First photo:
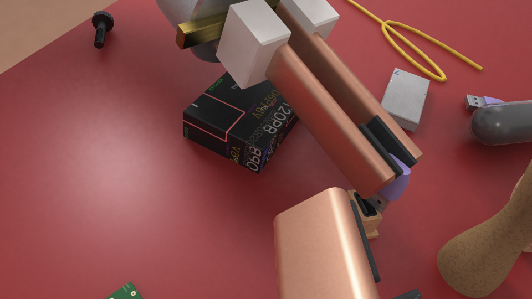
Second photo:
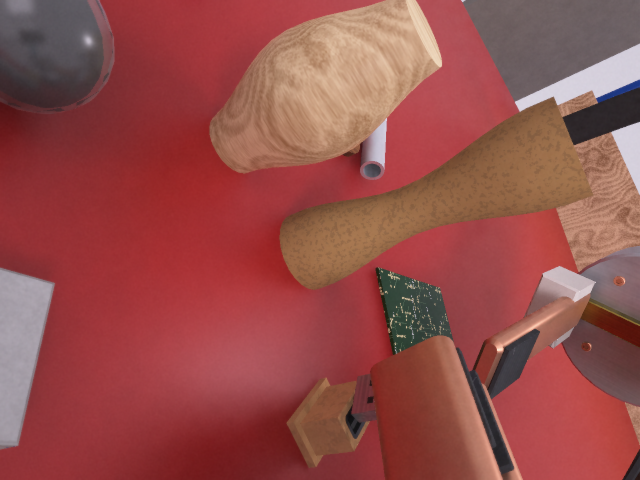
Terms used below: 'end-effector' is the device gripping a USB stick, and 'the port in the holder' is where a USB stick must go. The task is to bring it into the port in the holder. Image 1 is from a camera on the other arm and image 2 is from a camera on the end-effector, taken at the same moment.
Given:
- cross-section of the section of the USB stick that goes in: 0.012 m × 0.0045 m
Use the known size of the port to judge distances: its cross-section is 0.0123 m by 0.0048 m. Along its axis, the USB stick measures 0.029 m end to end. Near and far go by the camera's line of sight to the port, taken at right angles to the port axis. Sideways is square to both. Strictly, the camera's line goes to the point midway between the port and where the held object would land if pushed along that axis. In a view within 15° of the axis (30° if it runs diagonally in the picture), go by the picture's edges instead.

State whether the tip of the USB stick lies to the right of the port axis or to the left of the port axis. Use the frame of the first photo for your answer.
right
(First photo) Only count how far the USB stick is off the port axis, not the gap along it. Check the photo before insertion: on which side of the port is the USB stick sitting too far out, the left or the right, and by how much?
The right, 3 mm
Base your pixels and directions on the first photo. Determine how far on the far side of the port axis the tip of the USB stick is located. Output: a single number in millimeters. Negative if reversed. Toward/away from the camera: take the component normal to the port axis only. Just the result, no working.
2
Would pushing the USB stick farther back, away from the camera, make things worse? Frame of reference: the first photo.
Yes
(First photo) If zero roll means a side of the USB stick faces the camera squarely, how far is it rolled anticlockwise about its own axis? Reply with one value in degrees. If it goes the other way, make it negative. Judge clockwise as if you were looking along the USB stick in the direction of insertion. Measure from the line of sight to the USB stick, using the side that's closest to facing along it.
-16
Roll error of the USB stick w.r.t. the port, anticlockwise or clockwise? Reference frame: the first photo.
anticlockwise
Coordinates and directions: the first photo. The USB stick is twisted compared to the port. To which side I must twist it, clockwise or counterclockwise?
Clockwise
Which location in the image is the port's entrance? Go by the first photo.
(365, 203)
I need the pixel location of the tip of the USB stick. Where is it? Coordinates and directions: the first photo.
(373, 202)
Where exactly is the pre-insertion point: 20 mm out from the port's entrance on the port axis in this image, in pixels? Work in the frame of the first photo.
(379, 177)
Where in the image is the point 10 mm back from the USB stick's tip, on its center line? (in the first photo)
(381, 190)
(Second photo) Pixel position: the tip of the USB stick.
(358, 398)
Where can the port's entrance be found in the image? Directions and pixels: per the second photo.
(359, 413)
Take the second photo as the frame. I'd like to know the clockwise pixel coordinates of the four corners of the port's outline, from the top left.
(363, 393), (369, 407), (354, 435), (347, 419)
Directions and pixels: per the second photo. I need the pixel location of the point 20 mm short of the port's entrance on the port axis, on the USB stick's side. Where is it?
(424, 402)
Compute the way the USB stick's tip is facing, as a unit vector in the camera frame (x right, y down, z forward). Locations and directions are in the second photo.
[-0.80, 0.32, 0.50]
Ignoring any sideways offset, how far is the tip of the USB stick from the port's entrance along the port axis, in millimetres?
1 mm
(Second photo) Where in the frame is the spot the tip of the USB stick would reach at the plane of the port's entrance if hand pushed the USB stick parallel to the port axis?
(354, 399)
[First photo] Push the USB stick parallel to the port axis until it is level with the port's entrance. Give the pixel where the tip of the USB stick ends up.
(373, 204)
